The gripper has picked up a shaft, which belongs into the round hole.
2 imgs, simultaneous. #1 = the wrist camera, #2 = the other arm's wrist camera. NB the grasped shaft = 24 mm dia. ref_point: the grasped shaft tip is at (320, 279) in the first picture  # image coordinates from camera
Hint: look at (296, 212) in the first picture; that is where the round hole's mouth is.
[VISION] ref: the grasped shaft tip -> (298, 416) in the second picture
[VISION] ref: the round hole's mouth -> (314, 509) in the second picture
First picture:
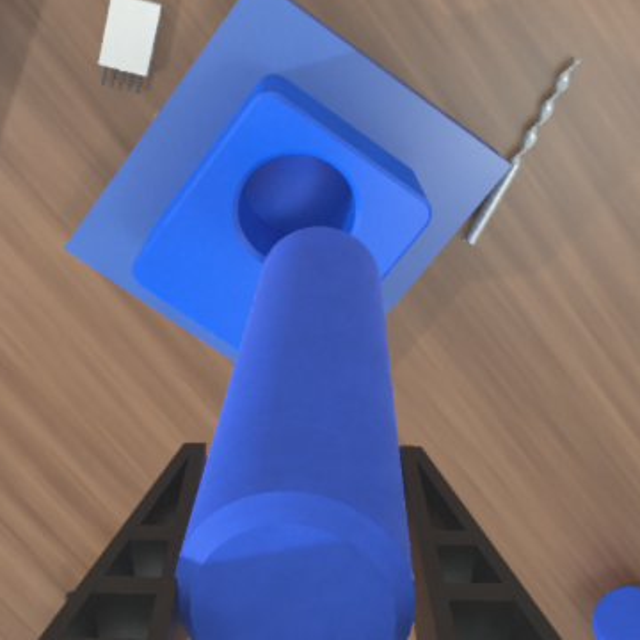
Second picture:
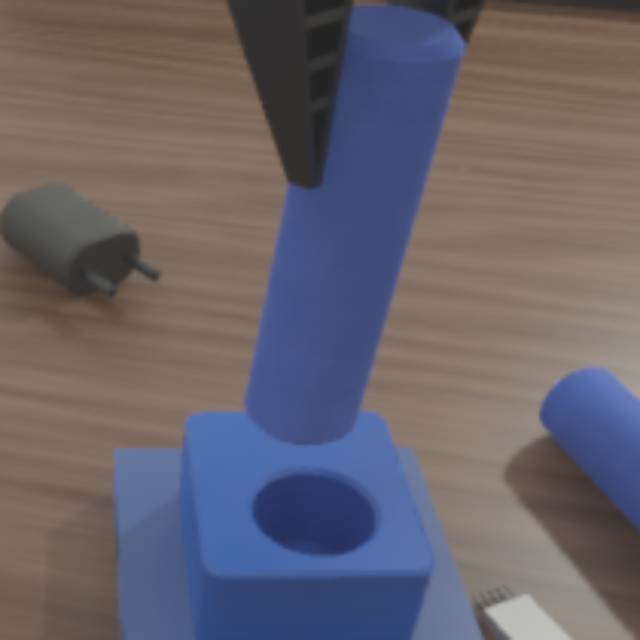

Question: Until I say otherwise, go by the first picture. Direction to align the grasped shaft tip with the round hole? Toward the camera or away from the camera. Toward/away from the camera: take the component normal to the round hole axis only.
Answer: toward
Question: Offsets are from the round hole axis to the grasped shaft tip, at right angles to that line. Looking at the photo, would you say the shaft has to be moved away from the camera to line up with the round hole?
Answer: No
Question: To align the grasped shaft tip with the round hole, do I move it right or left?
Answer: left
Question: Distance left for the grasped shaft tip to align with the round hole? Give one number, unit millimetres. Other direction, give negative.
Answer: +5.0
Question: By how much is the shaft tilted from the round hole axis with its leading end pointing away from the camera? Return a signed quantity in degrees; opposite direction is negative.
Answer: +1.7
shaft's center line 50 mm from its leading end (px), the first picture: (308, 425)
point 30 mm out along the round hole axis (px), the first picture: (295, 264)
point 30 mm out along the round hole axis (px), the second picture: (334, 405)
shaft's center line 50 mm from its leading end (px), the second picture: (351, 199)
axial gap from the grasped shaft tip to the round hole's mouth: 26.3 mm
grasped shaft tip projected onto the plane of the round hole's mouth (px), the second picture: (282, 507)
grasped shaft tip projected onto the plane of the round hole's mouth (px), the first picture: (318, 232)
